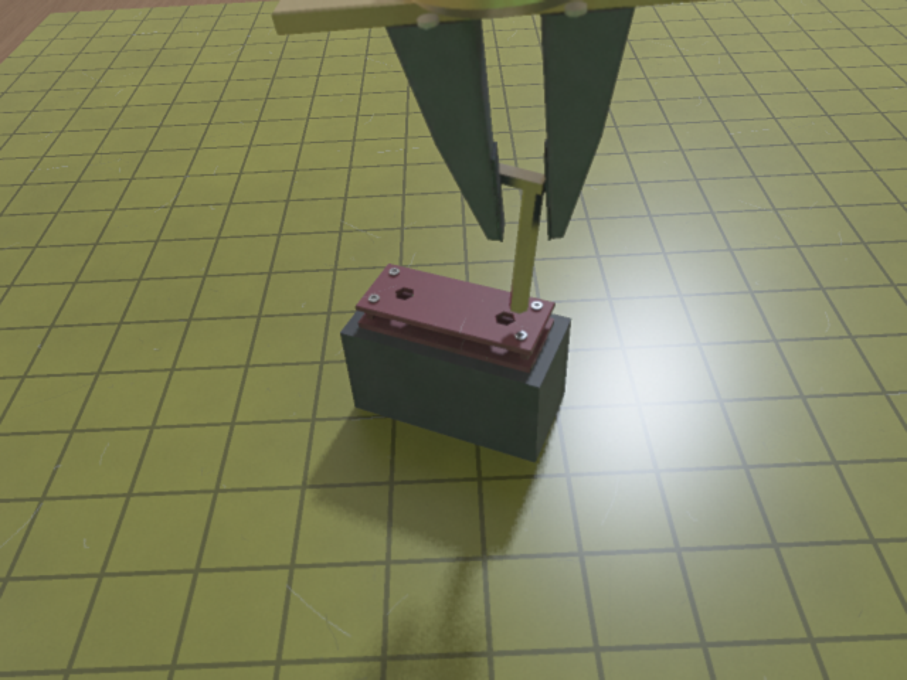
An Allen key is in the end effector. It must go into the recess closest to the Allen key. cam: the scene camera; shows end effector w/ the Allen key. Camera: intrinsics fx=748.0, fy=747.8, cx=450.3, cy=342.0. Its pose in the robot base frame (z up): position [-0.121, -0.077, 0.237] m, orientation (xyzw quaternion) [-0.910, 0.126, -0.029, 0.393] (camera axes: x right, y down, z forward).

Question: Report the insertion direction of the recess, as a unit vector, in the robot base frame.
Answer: [0.00, 0.00, -1.00]

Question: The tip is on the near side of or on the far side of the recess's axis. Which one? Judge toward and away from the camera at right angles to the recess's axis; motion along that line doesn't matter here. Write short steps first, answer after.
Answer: Tip at [518, 308], recess at [505, 318]
Gap along the axis ≈ 7.9 mm
Pushed straight in, it lands at [517, 325]
Its miss has a component of 6.6 px to the near side
Scale that way ≈ 1.84 px/mm
Offset = 6.6 / 1.84 = 3.6 mm
So: near side

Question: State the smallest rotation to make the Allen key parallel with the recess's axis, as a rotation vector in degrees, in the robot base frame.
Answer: [2, -6, 0]

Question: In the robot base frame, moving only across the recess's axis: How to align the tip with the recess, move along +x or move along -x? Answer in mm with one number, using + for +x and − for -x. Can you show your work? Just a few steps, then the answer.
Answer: Move right ≈ -4.6 mm, along [0.95, -0.32, 0.00]
Move to the far side ≈ 3.6 mm, along [0.32, 0.95, 0.00]
x: -4.6 × 0.95 + 3.6 × 0.32 = -3.2 mm
So: -3.2

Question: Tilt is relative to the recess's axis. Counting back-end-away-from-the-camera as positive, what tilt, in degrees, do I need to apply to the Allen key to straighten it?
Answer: -4 degrees

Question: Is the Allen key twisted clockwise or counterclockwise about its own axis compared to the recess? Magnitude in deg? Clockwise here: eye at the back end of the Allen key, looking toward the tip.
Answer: 2 degrees clockwise

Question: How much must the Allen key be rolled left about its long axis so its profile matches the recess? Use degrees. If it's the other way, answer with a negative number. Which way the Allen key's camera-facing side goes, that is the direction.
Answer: -2

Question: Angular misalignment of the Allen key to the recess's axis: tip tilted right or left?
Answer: left

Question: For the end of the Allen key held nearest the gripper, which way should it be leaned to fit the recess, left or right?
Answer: left

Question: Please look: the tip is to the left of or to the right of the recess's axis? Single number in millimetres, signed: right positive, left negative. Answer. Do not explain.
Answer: 4.6

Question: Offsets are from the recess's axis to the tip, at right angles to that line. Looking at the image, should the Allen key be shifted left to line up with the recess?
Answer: Yes

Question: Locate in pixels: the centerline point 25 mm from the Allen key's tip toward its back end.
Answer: [525, 249]

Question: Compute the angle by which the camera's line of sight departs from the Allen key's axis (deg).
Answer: 53

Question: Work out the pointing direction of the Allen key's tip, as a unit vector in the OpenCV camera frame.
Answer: [-0.04, 0.76, 0.65]

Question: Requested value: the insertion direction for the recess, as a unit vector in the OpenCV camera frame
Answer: [0.05, 0.72, 0.69]

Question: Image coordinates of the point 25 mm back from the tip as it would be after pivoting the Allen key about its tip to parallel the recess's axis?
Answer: [519, 251]
